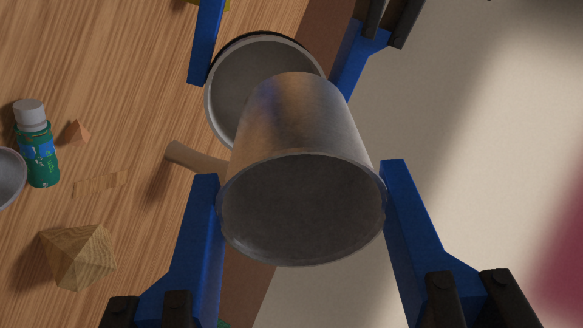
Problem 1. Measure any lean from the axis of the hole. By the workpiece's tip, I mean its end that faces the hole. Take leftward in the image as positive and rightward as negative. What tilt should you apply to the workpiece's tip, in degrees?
4°

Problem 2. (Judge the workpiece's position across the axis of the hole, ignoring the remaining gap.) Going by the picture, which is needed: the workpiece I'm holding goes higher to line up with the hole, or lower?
higher

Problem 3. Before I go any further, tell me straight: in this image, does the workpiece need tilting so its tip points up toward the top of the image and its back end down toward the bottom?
No

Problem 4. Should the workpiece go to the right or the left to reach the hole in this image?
The left

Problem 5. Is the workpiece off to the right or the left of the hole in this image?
The right
